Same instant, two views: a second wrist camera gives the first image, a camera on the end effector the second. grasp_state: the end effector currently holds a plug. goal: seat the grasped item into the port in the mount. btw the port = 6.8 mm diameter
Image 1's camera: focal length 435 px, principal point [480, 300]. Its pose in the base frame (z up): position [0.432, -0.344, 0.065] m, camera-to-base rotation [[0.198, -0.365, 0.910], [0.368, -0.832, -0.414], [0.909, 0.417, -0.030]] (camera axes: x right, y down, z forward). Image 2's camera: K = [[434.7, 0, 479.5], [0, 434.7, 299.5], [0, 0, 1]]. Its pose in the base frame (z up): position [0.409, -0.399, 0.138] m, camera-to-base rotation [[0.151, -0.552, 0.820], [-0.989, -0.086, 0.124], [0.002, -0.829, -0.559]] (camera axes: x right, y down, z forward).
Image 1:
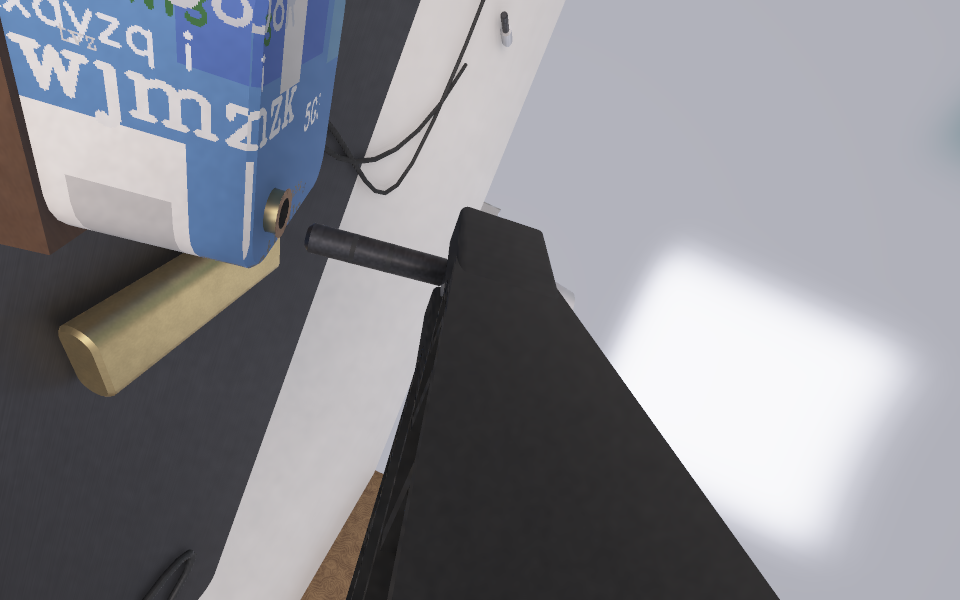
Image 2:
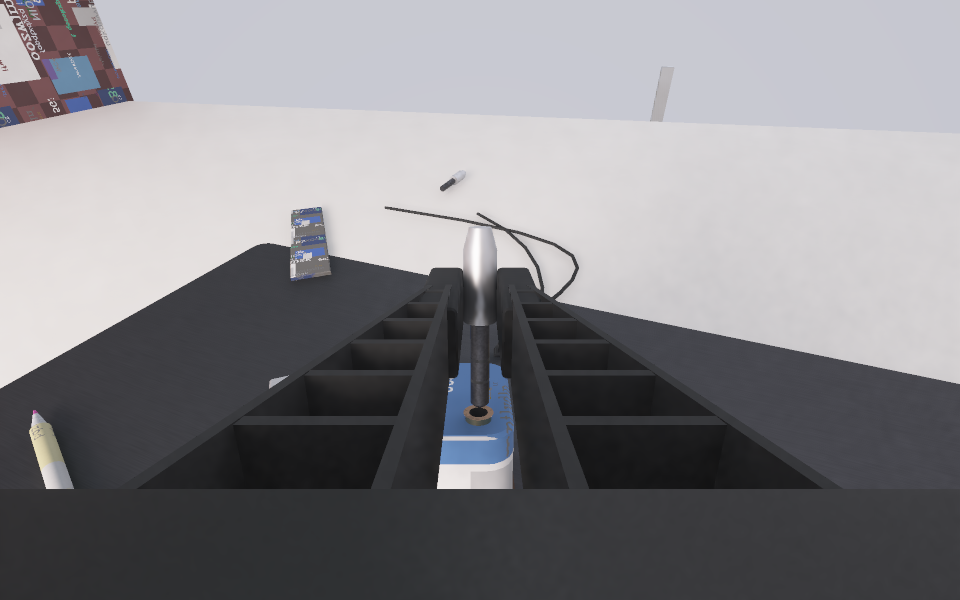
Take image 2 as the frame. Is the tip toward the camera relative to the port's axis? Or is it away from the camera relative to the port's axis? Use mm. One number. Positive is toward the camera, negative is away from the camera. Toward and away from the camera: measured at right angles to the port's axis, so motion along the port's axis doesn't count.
5.7
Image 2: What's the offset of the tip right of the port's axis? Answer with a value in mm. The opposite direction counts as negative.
0.5
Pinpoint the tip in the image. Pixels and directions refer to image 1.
[307, 236]
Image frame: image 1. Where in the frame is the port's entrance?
[283, 213]
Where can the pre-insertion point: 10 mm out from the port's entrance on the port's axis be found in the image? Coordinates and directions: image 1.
[331, 226]
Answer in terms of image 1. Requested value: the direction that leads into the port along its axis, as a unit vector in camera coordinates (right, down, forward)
[-0.94, -0.24, -0.24]
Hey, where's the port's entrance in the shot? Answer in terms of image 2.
[478, 412]
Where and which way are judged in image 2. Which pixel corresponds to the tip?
[479, 404]
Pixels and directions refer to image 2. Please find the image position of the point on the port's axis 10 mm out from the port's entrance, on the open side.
[478, 386]
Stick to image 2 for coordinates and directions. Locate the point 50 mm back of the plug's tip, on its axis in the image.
[480, 259]
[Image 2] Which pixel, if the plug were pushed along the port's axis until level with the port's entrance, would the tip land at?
[479, 420]
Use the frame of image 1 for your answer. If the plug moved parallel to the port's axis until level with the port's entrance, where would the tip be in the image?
[274, 227]
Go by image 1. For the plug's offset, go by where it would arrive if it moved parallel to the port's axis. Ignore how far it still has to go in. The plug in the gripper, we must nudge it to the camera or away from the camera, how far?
Away from the camera, 4.6 mm.
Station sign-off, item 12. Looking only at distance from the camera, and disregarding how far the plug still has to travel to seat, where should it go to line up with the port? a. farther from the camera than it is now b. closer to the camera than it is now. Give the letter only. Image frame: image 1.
a
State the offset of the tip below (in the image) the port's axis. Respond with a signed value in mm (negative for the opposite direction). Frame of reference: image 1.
3.3
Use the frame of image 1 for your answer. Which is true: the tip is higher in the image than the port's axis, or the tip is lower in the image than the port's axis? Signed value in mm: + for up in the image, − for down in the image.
-3.3
